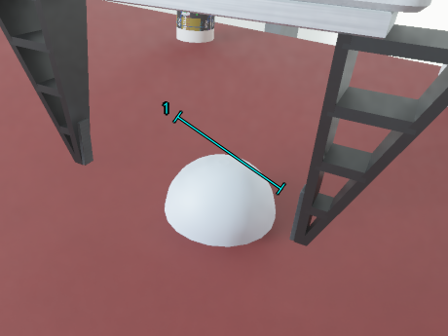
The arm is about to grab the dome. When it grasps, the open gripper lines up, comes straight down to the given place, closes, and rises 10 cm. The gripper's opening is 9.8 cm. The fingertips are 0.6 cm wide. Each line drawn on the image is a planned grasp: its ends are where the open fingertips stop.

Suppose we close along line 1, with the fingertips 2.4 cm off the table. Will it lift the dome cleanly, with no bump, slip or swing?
No.
